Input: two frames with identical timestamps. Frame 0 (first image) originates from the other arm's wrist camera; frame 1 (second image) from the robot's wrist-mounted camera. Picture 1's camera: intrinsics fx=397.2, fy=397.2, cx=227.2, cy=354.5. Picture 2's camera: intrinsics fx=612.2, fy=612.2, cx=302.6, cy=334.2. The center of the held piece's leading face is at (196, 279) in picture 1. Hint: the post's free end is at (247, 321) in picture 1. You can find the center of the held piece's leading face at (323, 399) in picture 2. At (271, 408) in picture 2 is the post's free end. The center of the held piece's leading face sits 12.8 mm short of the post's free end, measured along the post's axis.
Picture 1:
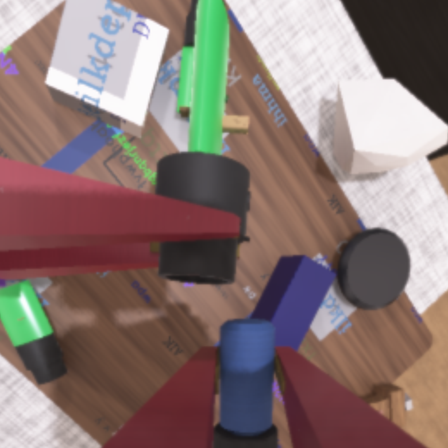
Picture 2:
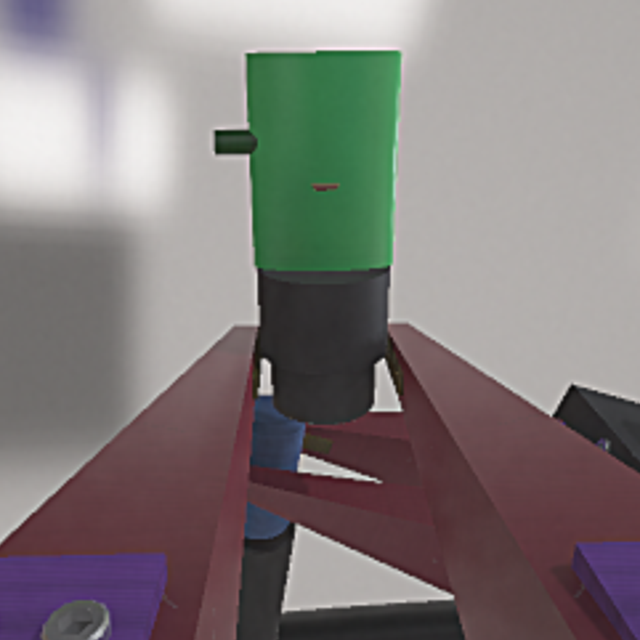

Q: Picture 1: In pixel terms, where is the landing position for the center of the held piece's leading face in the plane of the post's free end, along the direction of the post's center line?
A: (197, 324)
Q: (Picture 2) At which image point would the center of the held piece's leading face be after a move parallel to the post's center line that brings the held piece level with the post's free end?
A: (314, 449)
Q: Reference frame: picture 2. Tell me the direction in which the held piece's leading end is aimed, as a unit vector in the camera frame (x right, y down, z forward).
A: [0.01, 0.93, 0.37]
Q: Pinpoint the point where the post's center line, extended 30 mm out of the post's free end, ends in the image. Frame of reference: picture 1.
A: (249, 220)
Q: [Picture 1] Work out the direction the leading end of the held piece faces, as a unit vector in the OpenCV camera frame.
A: [-0.07, 1.00, 0.06]
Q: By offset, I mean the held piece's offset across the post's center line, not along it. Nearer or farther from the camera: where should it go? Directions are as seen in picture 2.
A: farther
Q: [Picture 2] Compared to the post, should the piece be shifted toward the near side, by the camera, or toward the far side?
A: Toward the far side, 13.7 mm.
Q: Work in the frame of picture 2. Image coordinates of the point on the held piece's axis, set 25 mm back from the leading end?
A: (323, 286)
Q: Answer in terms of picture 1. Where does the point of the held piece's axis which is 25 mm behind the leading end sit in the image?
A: (202, 189)
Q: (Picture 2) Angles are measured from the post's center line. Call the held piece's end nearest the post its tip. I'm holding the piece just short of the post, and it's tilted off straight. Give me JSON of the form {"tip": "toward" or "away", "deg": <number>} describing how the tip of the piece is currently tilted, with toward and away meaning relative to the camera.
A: {"tip": "toward", "deg": 3}
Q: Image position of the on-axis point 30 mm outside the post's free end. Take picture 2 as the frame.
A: (287, 293)
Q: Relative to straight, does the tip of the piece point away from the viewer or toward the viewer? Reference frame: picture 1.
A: toward
